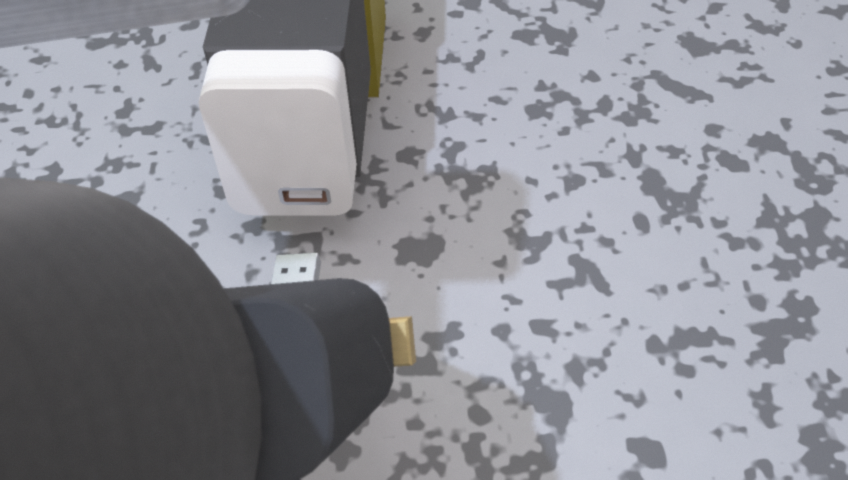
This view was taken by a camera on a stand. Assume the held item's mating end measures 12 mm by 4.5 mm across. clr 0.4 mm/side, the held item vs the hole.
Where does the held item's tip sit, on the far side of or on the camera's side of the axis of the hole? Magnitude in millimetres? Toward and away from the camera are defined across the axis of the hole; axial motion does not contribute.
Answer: 3 mm to the far side
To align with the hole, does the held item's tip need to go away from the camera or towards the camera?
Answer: Towards
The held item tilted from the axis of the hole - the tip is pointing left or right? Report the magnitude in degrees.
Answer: 1° right
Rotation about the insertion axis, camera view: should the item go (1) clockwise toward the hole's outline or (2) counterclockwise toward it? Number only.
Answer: 1
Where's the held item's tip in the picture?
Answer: [298, 258]
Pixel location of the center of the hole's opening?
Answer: [304, 196]
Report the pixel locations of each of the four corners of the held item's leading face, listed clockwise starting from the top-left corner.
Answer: [275, 254], [317, 252], [321, 261], [280, 264]
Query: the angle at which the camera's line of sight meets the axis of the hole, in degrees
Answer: 49
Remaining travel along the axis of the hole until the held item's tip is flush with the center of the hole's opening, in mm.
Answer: 20 mm
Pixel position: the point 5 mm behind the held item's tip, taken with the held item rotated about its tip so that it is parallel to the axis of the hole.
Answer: [296, 272]
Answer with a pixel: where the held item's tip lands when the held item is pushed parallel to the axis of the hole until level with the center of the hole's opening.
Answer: [306, 204]
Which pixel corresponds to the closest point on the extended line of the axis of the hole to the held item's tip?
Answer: [296, 250]
